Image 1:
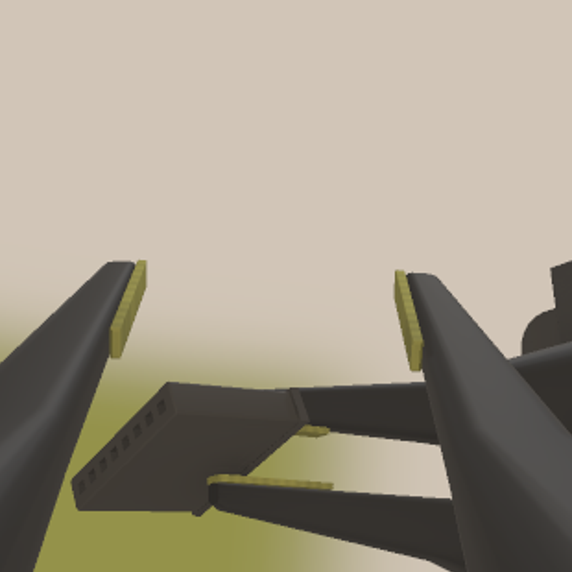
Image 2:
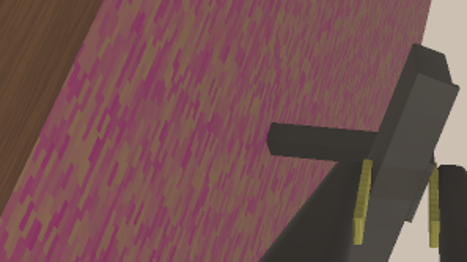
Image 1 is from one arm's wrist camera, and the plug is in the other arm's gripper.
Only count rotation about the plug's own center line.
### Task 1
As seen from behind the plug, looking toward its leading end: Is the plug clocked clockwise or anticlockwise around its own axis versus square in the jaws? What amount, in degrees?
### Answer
Clockwise, 19°

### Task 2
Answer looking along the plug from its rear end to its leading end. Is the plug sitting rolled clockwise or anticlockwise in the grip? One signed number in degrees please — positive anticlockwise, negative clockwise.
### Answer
-19

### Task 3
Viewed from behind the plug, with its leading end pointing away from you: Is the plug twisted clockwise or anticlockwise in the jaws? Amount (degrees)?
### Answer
Clockwise, 19°

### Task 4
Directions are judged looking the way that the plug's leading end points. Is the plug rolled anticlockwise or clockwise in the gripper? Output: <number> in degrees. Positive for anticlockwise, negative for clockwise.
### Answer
-19
